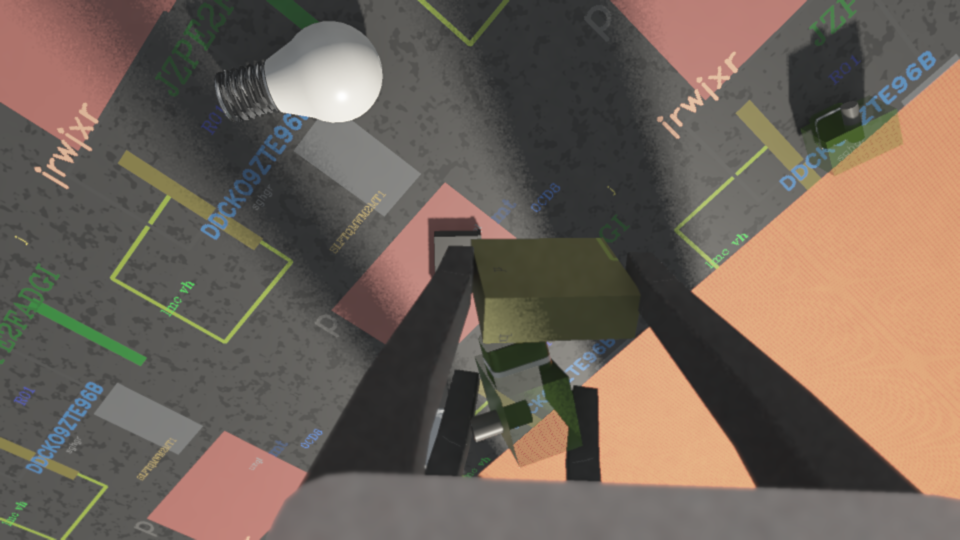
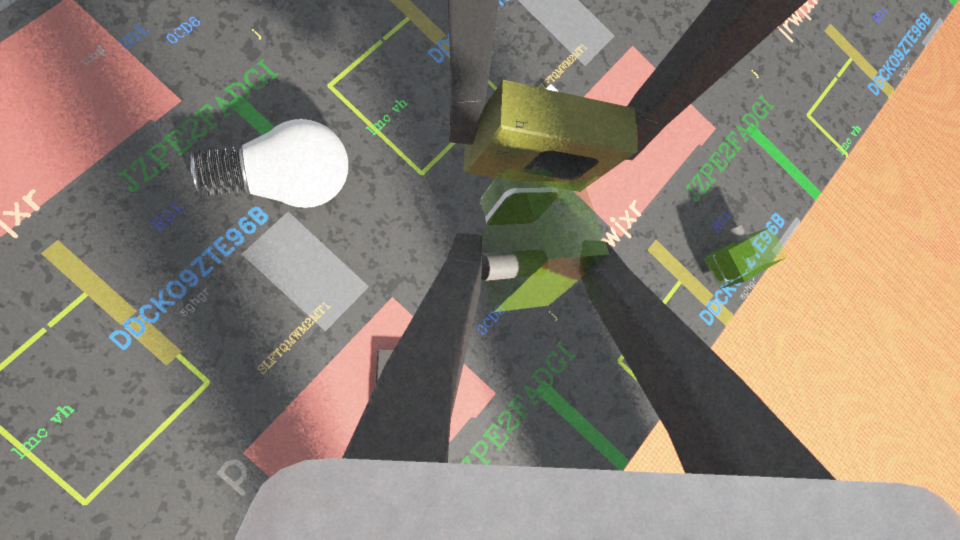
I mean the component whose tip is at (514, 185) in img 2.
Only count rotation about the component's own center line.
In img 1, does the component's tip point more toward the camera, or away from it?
Toward
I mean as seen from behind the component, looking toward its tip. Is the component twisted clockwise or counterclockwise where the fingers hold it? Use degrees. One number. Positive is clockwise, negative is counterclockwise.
+22
